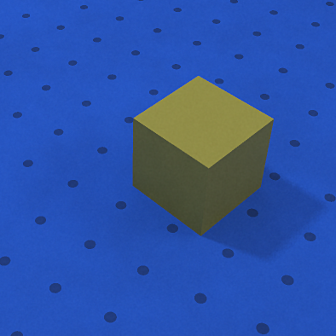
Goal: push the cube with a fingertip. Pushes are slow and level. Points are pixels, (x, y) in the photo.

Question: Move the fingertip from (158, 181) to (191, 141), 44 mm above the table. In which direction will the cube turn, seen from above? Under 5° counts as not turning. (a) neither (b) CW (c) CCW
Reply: a
